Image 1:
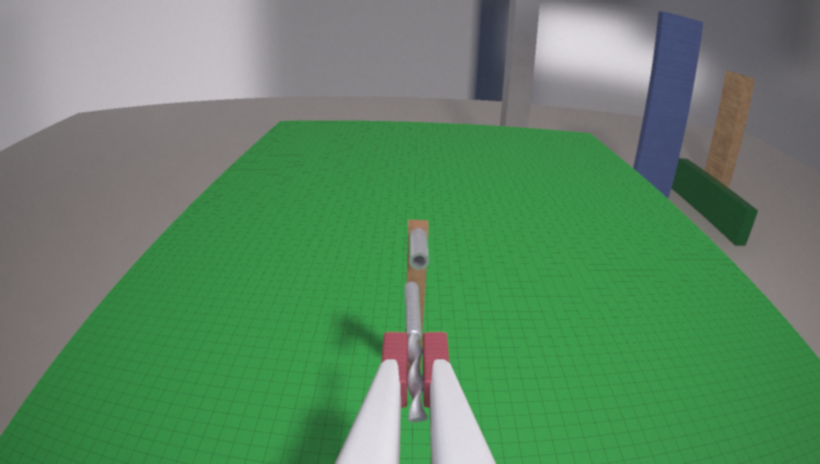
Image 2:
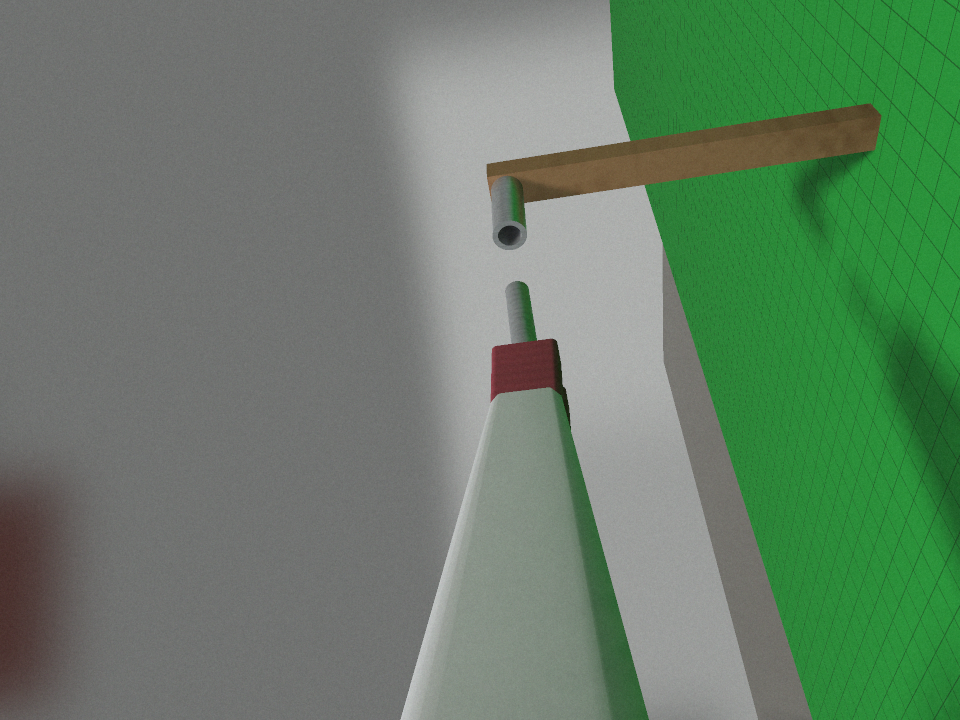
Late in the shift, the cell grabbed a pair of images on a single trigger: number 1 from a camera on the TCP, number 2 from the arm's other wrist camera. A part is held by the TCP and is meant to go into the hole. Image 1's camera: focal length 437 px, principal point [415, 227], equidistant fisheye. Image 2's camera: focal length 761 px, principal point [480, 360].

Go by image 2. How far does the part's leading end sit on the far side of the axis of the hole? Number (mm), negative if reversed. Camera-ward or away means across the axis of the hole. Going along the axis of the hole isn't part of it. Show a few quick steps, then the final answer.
Image 2: leading end at [516, 289], hole at [509, 235]
Image 1: leading end at [411, 286], hole at [419, 261]
Let g be the gap along the axis, d the offset away from image 2's camera, and s the offset to the right in image 2
s ≈ 0.8 mm
In image 2 it looks 11.3 mm out along the axis: 0.54 g + 0.84 d = 11.3
In image 1 it looks -3.2 mm across the axis (right is positive): -0.99 d - 0.16 s = -3.2
Solving: g = 16.1 mm, d = 3.1 mm
Answer: 3.1
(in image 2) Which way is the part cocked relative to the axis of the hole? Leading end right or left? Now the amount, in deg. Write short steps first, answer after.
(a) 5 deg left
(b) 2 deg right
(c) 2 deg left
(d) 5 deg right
Leading end at [516, 289]
10 mm back along its center line: [520, 318]
If it were straight, that would be at [518, 319]
The difference has a component of 2.2 px right
At about 4.97 px/mm, that's 2.2 / 4.97 = 0.4 mm
Its rear end leans asin(0.4 / 10) = 2° that way, so its leading end points left
Answer: c
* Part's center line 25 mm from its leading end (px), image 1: [413, 335]
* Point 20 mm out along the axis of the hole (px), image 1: [420, 292]
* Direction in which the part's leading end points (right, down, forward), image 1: [-0.04, -0.51, 0.86]
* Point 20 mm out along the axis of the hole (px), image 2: [512, 289]
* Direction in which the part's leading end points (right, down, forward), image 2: [-0.04, -0.65, 0.76]
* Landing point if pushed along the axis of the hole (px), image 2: [514, 247]
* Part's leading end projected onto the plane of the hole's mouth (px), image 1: [411, 262]
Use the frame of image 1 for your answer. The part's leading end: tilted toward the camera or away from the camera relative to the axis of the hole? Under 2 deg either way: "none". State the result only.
Toward
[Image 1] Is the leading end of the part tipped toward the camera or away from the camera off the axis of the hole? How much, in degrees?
Toward, 3 deg
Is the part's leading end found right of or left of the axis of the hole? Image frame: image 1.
Left
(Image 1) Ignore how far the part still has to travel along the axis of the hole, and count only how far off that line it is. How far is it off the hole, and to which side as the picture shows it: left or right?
3.2 mm to the left
